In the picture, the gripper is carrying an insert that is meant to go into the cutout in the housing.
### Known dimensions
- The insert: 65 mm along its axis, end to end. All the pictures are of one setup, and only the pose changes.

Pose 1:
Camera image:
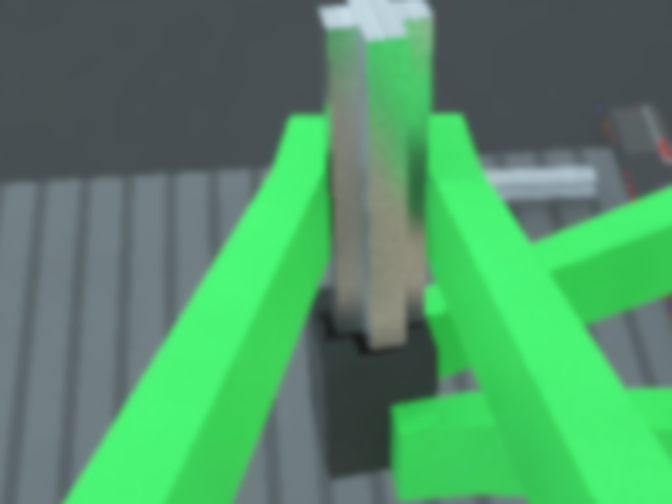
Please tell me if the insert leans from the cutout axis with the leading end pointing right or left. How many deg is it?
0.0°
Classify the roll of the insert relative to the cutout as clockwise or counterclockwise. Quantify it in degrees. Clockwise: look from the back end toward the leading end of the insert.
0.1° clockwise
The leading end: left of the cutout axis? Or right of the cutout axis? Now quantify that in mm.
1.7 mm right
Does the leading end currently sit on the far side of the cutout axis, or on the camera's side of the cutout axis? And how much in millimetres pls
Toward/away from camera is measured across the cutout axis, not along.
0.4 mm to the far side

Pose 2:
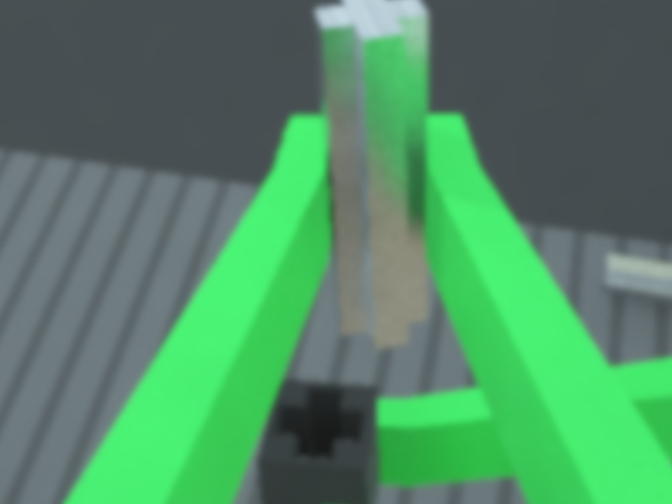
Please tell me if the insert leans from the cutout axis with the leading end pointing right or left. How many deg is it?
1.2° right
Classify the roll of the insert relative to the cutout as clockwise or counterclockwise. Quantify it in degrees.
19.4° counterclockwise
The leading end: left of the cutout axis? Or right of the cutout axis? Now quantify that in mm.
12.8 mm right
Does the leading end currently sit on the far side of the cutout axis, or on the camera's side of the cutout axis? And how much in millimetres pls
1.6 mm to the far side

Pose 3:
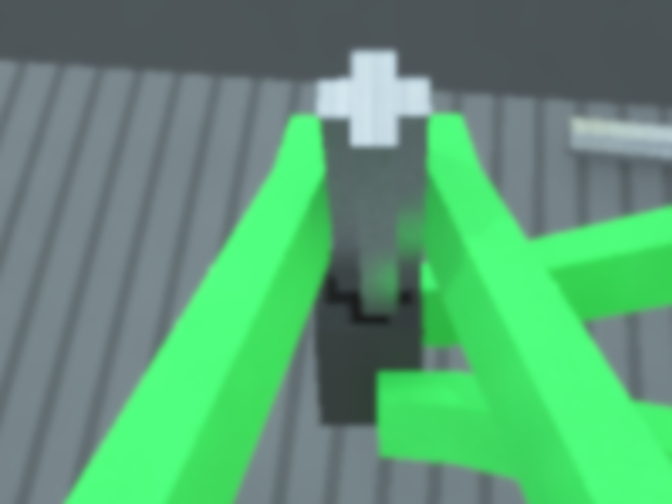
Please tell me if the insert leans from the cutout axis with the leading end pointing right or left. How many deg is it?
0.7° right
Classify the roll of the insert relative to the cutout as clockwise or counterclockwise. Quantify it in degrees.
0.0°
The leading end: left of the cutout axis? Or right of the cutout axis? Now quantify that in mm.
2.2 mm right
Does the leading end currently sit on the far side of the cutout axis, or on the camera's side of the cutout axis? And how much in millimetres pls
0.5 mm to the far side

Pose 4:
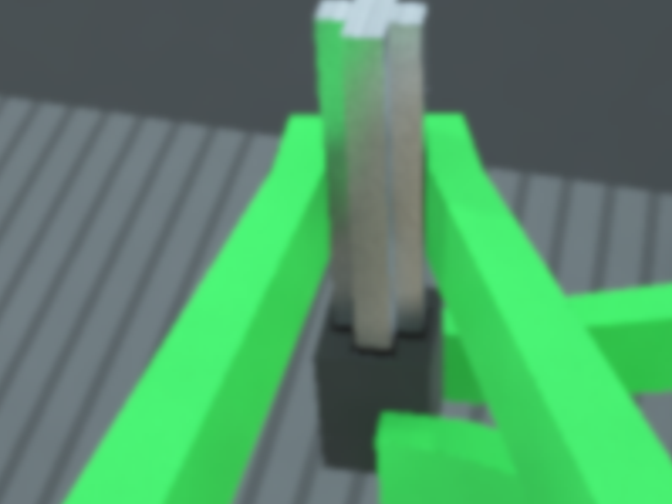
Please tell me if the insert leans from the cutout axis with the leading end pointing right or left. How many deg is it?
0.4° left
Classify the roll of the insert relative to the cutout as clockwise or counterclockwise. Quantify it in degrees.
0.0°
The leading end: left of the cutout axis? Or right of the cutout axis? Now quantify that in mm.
0.1 mm right
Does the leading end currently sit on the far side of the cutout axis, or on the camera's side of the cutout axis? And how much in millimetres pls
0.5 mm to the far side
